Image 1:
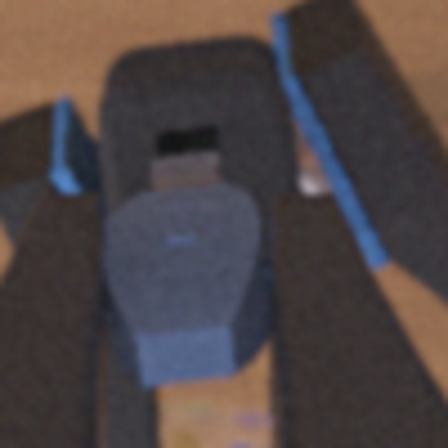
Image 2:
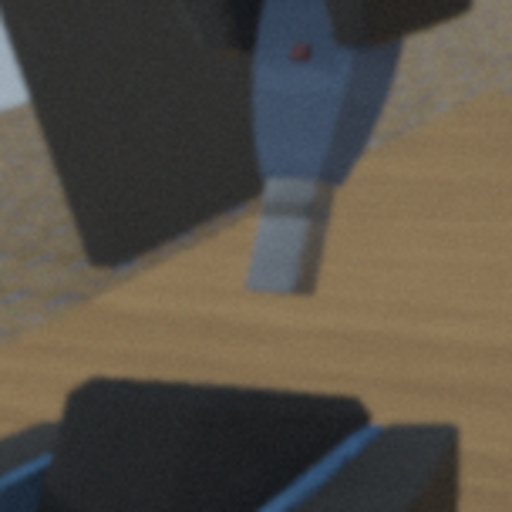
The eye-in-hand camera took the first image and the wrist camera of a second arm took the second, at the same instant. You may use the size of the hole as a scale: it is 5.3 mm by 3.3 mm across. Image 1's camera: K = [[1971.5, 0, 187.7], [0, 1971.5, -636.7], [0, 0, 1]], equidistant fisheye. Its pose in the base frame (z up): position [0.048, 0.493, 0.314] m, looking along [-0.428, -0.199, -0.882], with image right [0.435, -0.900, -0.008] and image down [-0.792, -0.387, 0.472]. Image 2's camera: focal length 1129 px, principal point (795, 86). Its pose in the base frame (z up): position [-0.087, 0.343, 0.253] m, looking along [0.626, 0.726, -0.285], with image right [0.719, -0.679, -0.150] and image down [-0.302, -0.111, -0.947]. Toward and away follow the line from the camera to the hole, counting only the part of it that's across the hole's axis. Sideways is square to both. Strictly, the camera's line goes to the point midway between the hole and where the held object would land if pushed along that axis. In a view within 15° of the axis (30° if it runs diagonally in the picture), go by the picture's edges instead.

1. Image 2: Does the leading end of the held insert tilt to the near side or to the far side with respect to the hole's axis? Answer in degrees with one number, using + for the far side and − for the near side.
0
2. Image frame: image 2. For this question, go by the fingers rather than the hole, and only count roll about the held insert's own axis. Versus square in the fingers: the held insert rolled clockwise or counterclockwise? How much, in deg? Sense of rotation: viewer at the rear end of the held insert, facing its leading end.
counterclockwise, 7°
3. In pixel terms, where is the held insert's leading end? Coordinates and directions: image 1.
(188, 172)
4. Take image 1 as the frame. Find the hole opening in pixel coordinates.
(188, 147)
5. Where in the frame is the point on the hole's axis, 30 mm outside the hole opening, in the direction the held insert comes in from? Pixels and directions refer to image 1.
(187, 262)
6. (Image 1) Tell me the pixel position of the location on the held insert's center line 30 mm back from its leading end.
(187, 303)
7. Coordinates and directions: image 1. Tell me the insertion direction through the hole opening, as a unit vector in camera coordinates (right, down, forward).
[0.00, 0.13, 0.99]
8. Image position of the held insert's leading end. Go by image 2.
(279, 293)
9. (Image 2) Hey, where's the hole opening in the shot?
(259, 388)
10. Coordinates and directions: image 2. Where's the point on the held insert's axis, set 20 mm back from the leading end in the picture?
(326, 66)
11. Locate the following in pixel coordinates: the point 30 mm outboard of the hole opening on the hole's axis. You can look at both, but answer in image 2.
(332, 43)
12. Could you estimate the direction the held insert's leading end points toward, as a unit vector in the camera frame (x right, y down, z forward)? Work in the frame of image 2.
[-0.08, 0.96, -0.27]
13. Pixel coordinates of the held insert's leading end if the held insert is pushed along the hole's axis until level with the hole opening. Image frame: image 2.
(259, 387)
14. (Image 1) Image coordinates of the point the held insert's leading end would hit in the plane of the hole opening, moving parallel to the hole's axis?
(188, 147)
